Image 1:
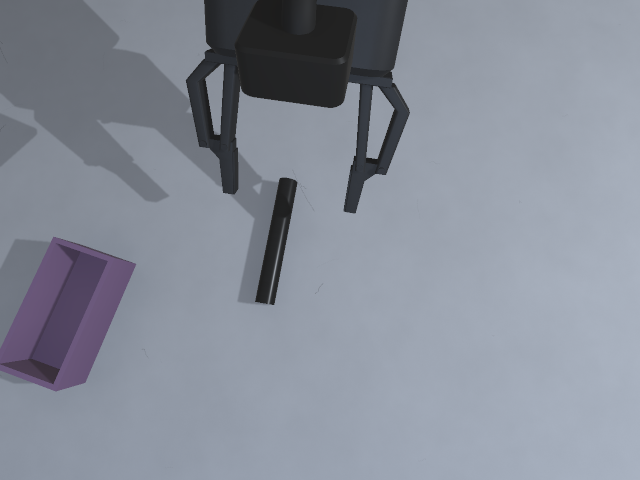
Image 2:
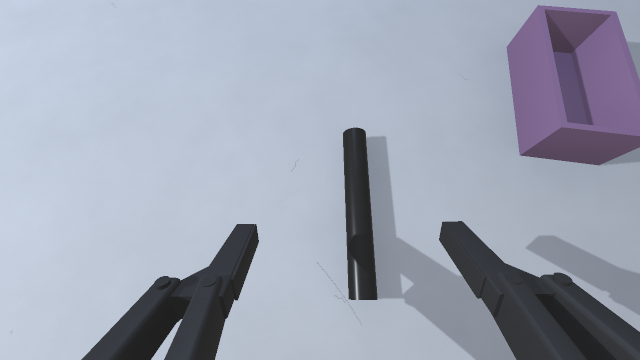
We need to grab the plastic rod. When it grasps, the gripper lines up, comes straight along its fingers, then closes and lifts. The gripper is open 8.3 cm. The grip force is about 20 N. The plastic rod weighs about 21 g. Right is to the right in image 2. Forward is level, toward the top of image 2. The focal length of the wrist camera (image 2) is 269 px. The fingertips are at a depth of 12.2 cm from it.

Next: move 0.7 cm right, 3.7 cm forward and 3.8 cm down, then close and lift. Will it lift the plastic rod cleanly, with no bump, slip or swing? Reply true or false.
false

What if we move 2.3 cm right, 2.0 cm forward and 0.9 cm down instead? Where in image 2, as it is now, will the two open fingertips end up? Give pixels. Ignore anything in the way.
(309, 197) and (472, 195)

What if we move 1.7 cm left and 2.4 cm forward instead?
(227, 185) and (397, 182)
